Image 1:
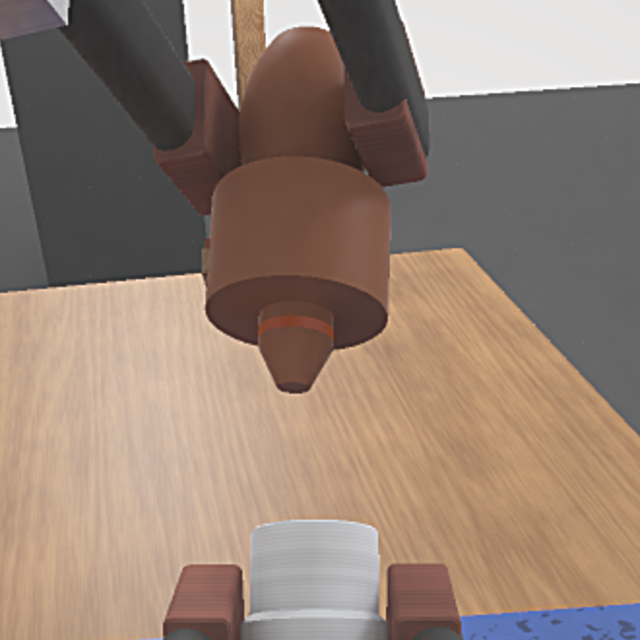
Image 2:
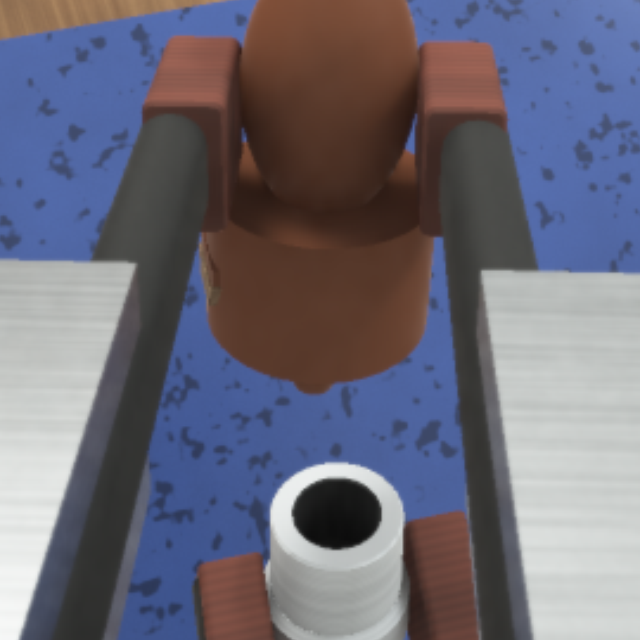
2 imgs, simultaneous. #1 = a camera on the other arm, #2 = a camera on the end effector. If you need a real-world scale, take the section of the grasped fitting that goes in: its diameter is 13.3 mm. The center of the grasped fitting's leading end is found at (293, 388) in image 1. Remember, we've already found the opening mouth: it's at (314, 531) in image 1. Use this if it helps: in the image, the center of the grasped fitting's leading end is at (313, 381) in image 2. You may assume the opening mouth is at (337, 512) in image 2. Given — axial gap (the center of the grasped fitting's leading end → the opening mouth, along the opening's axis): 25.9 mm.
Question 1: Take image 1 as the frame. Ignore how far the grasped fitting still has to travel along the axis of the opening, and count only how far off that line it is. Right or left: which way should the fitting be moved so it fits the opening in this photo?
right
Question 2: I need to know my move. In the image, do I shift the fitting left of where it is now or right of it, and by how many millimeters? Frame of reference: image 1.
Right of it, 4 mm
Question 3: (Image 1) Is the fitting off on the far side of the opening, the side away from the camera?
Yes
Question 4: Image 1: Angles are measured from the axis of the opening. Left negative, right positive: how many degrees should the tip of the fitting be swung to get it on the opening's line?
2°
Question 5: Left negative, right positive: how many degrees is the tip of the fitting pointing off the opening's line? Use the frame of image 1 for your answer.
-2°
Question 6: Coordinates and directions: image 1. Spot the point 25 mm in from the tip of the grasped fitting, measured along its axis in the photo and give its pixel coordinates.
(299, 257)
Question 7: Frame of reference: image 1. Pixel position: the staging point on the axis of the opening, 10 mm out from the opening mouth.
(314, 474)
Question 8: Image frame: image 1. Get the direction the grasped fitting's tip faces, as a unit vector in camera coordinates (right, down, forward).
[-0.04, 0.98, -0.21]
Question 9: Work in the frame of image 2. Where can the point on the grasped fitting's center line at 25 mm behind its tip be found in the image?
(320, 241)
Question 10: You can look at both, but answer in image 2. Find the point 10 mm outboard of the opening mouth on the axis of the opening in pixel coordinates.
(337, 463)
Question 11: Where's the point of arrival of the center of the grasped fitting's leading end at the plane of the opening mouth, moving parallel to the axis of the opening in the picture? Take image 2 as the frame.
(312, 510)
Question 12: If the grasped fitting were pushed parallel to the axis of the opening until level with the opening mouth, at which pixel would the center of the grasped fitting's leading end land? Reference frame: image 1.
(293, 533)
